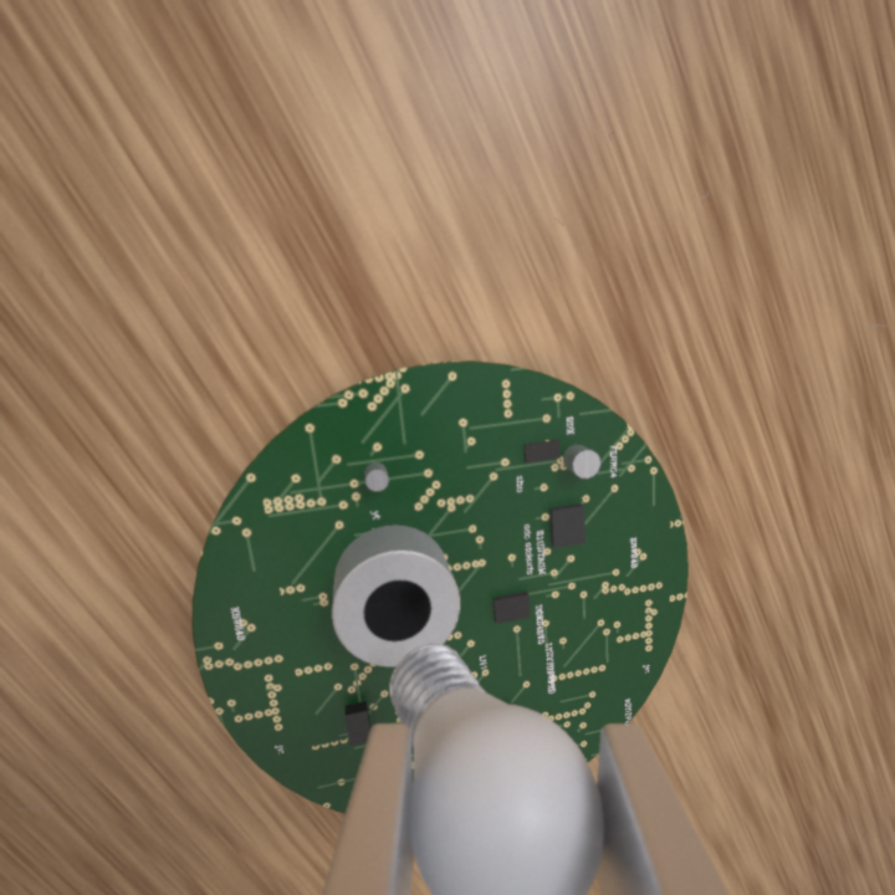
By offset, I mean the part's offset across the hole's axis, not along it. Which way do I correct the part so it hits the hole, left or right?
left

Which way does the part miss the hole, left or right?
right

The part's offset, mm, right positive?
2.8 mm

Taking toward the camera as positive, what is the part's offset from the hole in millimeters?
-2.4 mm

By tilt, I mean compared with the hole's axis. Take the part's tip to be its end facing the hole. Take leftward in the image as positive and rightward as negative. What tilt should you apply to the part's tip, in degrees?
-12°

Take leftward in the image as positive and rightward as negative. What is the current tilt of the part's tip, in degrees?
12°
